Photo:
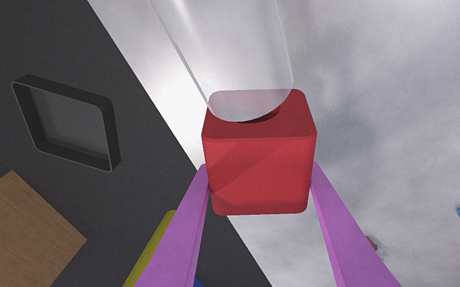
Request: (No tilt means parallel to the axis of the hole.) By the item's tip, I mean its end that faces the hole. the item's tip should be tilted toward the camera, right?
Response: yes
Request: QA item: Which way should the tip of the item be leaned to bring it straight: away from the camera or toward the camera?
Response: The tip should be leaned 14° toward the camera.
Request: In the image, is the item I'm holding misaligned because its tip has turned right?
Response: Yes
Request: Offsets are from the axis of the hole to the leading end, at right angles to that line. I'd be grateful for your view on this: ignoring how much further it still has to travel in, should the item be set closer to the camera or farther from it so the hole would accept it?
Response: farther
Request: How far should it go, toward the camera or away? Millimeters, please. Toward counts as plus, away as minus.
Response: -32.8 mm
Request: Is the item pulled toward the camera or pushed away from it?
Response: pulled
